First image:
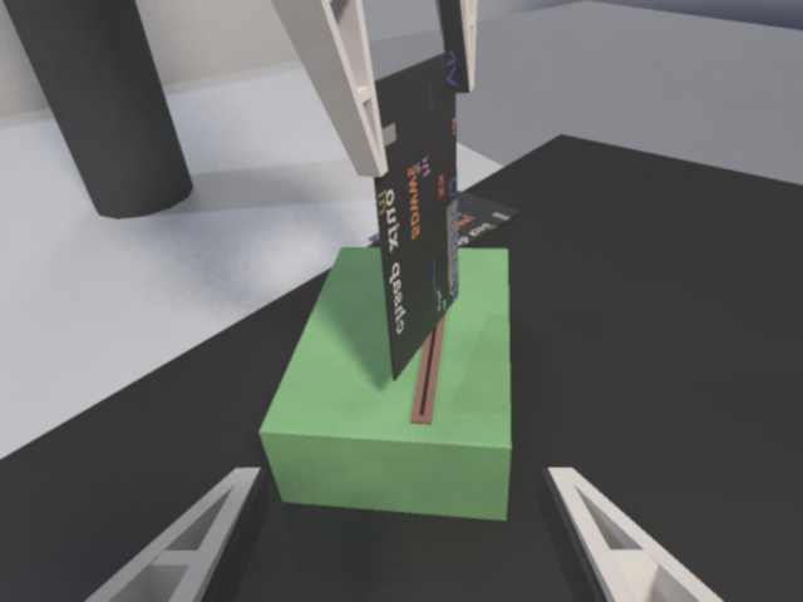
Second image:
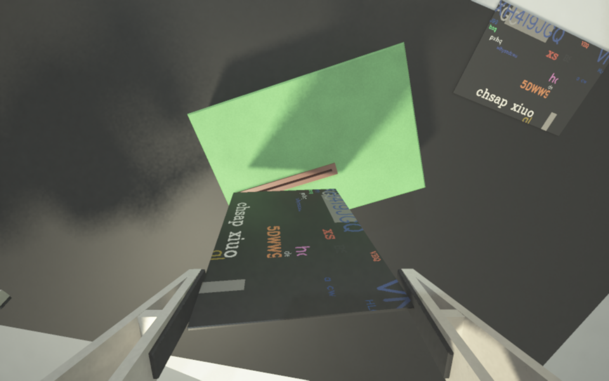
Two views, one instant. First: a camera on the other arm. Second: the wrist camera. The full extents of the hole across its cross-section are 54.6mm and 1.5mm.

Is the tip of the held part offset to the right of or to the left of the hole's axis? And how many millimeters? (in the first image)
Right, 0.1 mm

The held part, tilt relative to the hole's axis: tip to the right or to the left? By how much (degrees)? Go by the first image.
0°

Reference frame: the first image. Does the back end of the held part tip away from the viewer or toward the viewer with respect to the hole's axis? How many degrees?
Away, 5°

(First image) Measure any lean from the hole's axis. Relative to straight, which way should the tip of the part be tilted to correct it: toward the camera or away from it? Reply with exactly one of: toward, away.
away

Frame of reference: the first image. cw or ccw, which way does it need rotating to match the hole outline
ccw

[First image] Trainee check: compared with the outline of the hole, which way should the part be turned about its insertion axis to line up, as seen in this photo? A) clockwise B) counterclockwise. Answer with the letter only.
B
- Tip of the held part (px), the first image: (429, 334)
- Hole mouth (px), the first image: (430, 356)
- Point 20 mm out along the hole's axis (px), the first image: (427, 312)
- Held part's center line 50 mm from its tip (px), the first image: (422, 195)
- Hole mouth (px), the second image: (285, 184)
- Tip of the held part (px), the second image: (285, 191)
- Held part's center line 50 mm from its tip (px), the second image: (293, 239)
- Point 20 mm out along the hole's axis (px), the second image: (284, 198)
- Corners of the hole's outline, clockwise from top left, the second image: (241, 196), (330, 169), (331, 171), (242, 198)
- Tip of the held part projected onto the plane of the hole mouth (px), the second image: (285, 184)
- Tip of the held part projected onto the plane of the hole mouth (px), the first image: (430, 356)
